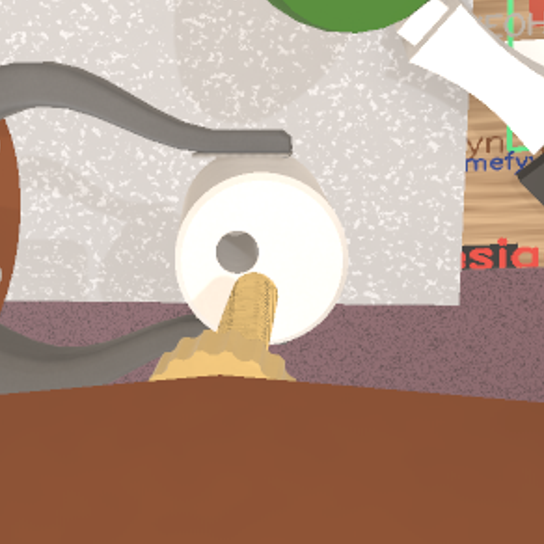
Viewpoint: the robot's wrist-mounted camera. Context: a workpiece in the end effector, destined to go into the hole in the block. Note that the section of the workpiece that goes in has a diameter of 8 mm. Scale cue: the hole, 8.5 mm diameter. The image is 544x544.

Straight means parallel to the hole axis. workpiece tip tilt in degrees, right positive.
8
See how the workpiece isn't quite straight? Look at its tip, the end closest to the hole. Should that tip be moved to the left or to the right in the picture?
Left
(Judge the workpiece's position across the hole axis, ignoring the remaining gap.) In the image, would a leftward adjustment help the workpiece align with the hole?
Yes
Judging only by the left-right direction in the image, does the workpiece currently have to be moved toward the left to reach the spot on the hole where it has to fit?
Yes
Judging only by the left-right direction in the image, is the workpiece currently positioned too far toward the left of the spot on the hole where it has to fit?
No
